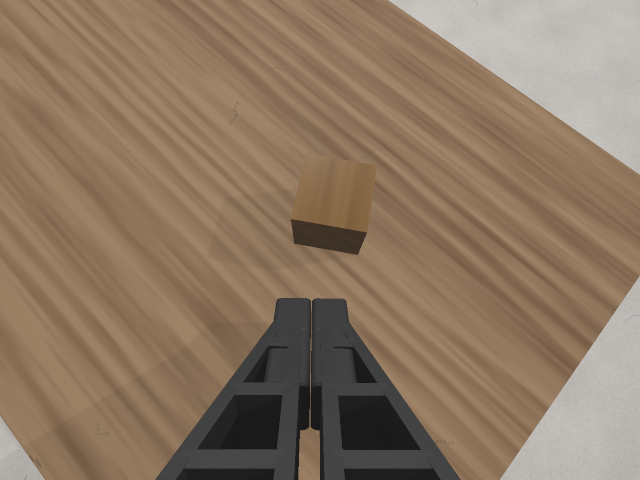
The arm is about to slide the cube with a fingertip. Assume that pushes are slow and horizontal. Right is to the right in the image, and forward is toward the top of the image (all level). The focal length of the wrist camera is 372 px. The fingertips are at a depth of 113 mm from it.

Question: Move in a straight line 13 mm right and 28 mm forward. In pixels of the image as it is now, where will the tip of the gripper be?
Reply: (350, 232)

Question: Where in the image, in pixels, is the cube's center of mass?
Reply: (333, 206)

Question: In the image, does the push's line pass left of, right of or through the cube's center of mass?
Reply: Right of it

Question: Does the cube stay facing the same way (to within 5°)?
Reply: No.

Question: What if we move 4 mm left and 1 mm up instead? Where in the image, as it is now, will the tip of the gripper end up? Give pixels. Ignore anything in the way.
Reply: (299, 317)

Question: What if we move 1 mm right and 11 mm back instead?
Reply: (314, 354)
